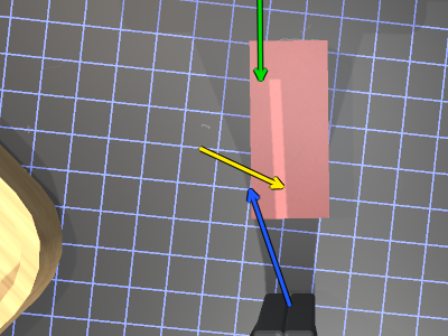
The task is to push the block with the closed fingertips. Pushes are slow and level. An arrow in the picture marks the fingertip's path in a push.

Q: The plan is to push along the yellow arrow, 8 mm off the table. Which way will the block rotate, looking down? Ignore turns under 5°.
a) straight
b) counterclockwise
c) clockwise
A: b

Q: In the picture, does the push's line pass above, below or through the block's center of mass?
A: Below it

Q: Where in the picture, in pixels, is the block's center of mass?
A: (291, 127)

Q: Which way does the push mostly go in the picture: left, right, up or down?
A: right
